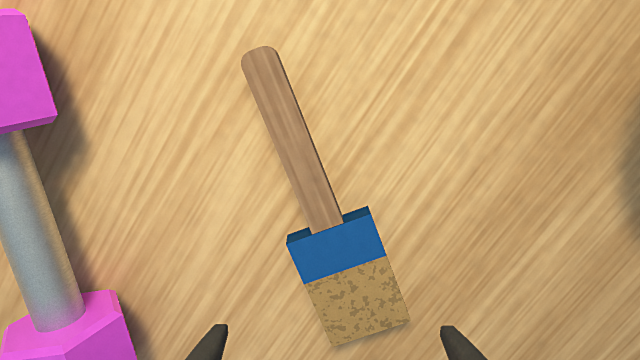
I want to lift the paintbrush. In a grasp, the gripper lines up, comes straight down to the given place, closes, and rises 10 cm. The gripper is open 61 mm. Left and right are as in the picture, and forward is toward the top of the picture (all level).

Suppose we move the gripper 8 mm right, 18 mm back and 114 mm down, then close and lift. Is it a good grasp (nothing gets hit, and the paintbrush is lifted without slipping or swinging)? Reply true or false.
true

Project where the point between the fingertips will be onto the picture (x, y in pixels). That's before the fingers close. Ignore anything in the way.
(340, 229)

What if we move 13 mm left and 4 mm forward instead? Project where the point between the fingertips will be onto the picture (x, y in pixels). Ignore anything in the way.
(287, 320)

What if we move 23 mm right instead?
(415, 329)

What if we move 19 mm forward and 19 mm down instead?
(332, 243)

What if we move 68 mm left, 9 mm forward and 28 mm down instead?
(133, 258)
